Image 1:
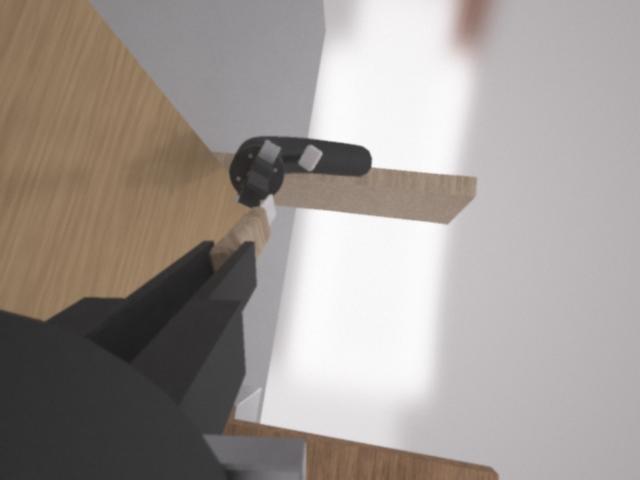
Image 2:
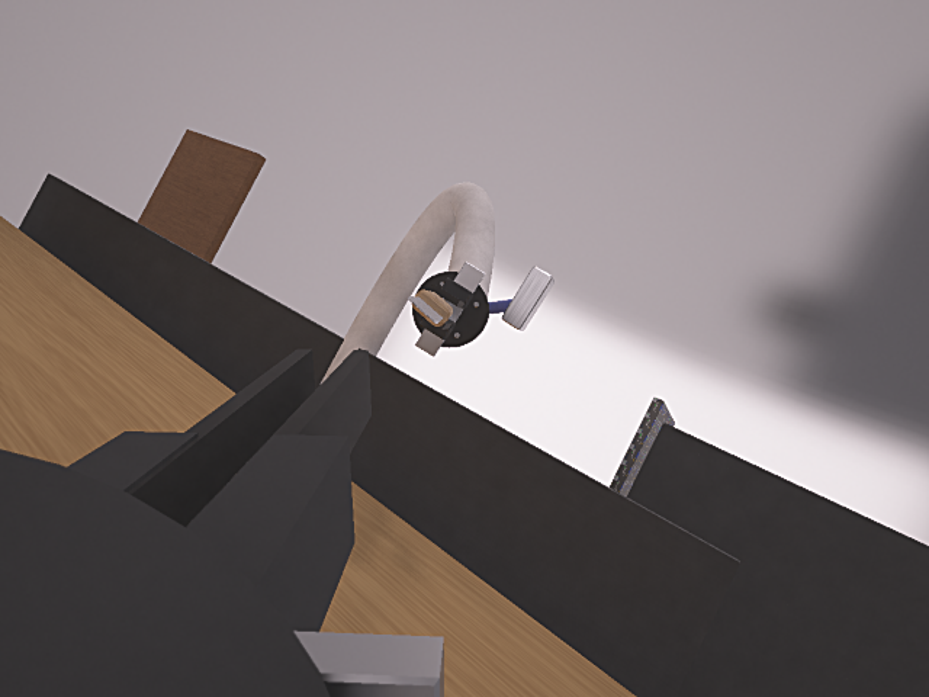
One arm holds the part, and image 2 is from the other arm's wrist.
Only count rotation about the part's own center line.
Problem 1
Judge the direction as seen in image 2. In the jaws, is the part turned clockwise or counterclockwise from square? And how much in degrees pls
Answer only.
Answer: clockwise, 10°
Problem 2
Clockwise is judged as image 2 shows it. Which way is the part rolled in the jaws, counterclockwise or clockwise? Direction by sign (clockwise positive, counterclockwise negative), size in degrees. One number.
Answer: 10
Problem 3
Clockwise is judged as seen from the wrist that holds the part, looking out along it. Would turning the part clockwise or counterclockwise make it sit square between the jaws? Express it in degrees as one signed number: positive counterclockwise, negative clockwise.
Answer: -10
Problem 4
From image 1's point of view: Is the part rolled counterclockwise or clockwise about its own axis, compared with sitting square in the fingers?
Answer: counterclockwise
